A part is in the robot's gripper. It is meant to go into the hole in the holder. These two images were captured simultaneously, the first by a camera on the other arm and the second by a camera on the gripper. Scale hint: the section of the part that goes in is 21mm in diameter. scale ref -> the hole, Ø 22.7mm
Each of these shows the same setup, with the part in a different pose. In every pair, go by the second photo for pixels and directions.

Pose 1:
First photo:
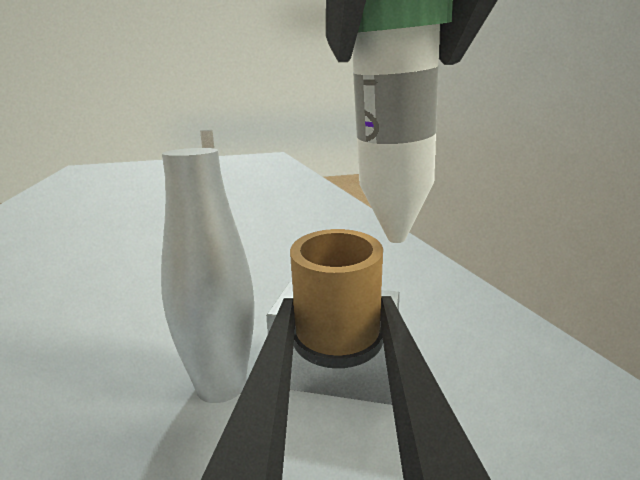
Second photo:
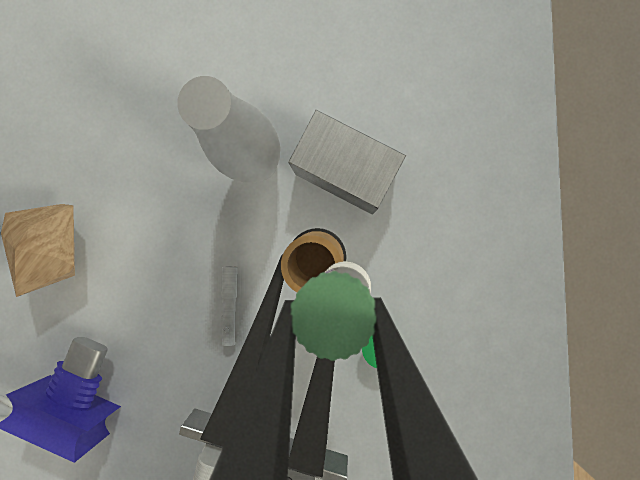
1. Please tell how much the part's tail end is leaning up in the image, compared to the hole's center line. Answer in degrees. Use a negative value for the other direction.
0
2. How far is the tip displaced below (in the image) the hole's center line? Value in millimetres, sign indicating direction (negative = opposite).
5
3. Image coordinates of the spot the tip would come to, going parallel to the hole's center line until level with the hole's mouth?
[349, 277]

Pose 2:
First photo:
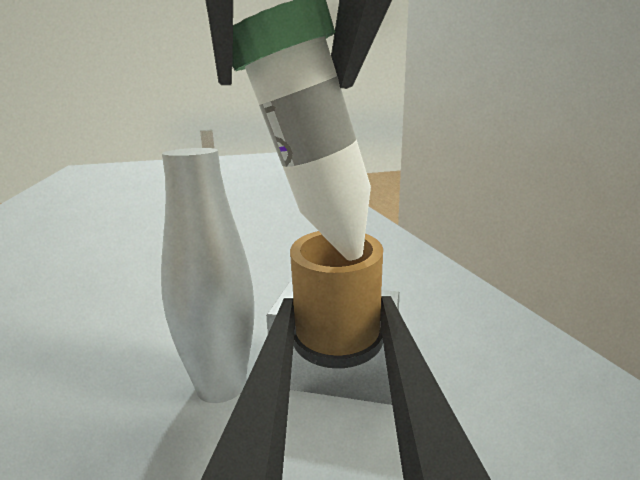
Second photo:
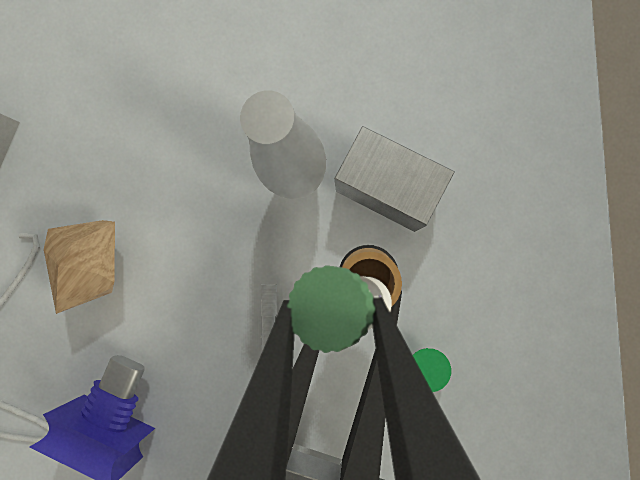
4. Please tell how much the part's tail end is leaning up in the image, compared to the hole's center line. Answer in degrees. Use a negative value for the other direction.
8
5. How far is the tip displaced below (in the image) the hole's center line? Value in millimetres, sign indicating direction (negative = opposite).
8
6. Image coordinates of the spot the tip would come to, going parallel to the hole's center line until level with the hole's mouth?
[376, 300]

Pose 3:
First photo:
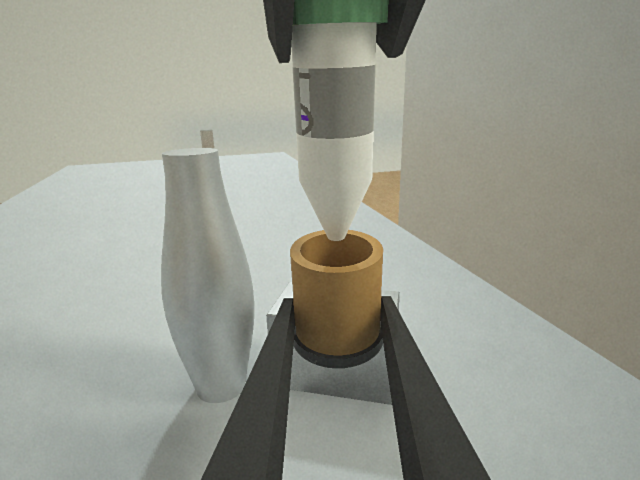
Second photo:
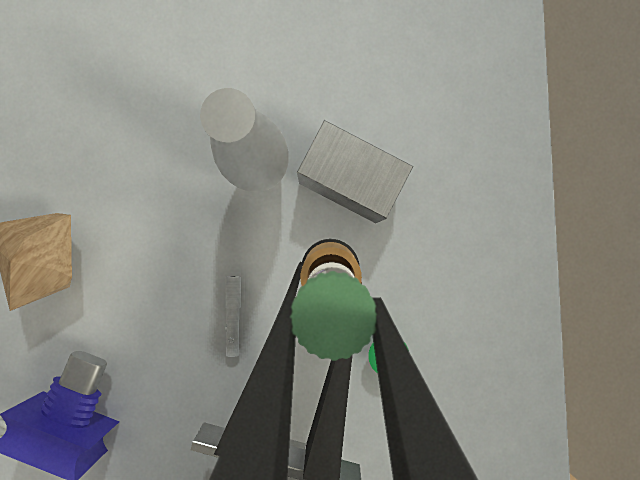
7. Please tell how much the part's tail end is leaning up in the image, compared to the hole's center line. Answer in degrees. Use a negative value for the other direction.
0
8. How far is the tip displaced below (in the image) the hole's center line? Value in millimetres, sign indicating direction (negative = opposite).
0
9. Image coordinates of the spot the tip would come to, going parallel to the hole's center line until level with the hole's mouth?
[331, 277]

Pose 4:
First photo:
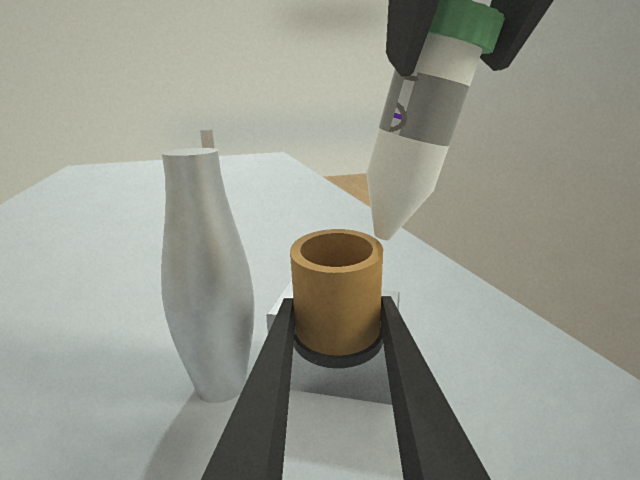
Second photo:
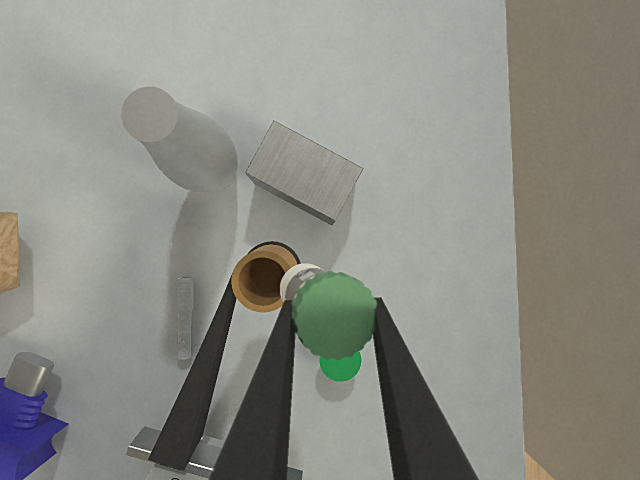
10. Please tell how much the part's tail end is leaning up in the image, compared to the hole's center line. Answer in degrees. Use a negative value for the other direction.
0
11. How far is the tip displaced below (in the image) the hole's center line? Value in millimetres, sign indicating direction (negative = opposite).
-1
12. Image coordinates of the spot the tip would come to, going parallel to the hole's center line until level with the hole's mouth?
[296, 280]

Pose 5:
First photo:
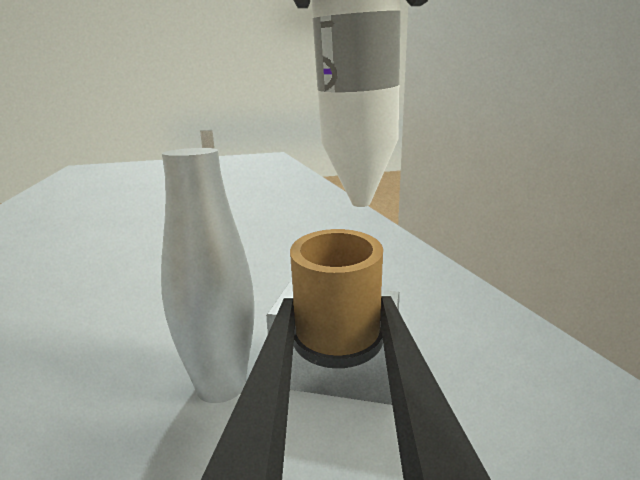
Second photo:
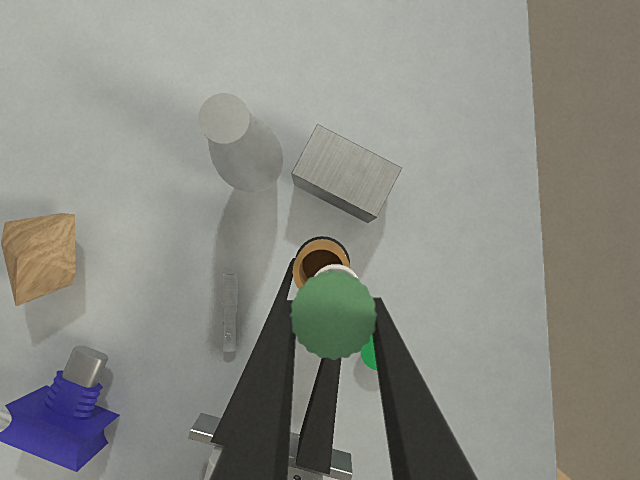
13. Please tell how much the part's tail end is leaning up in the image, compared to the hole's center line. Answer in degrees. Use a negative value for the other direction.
1
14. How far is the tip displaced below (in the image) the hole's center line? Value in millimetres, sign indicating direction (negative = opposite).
3
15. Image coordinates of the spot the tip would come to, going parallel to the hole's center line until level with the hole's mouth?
[335, 276]
